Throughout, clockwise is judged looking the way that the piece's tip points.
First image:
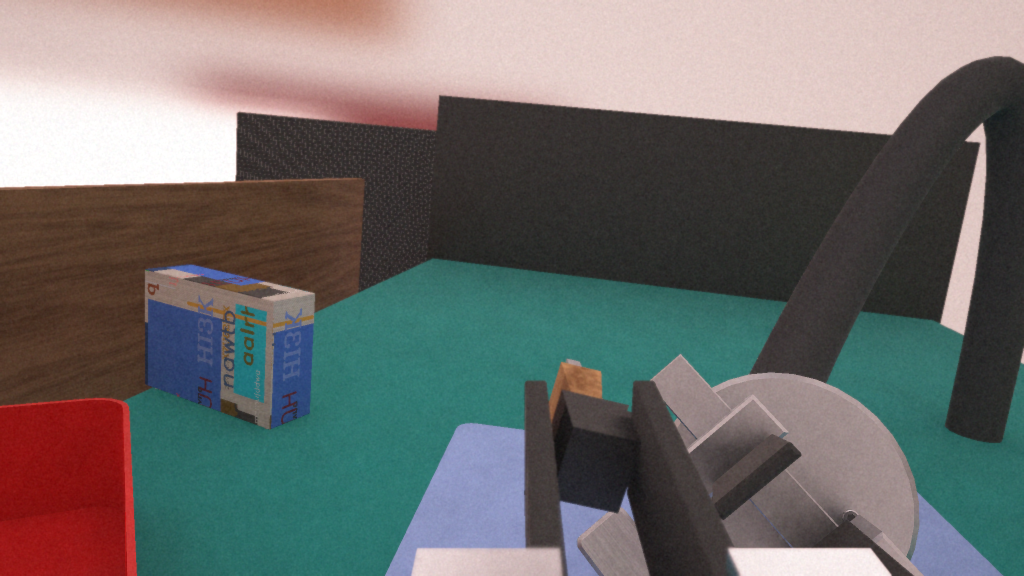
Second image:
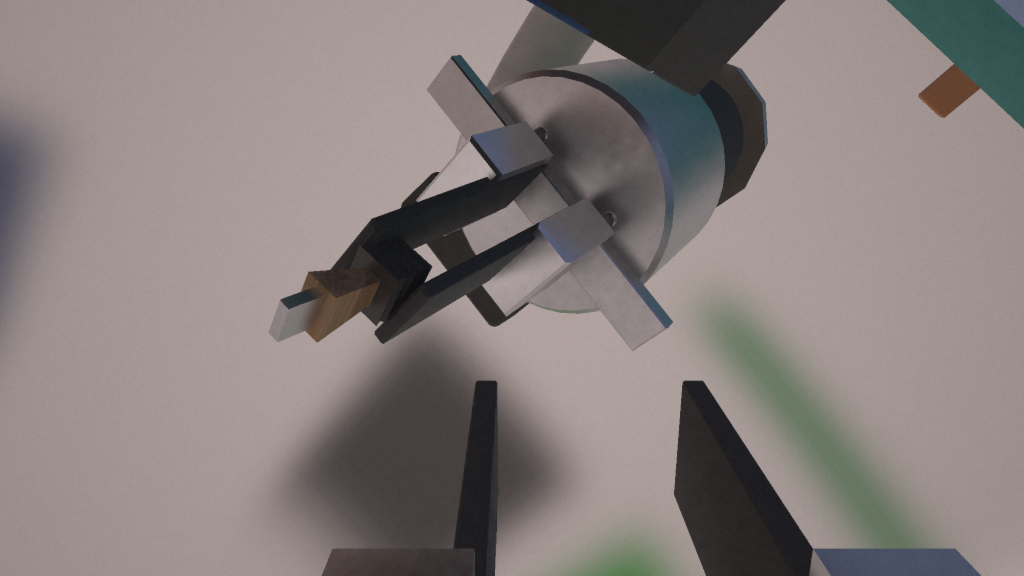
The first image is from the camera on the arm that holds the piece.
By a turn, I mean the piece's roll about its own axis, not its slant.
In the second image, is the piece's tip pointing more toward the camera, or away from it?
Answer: Toward
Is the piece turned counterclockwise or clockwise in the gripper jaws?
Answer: Clockwise
